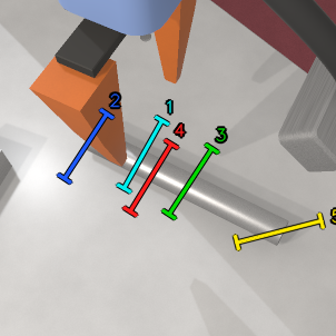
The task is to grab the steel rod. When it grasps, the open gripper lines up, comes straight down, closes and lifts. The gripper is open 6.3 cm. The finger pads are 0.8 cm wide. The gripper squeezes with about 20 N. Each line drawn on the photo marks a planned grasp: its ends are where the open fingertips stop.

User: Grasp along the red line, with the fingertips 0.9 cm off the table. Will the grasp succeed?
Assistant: Yes
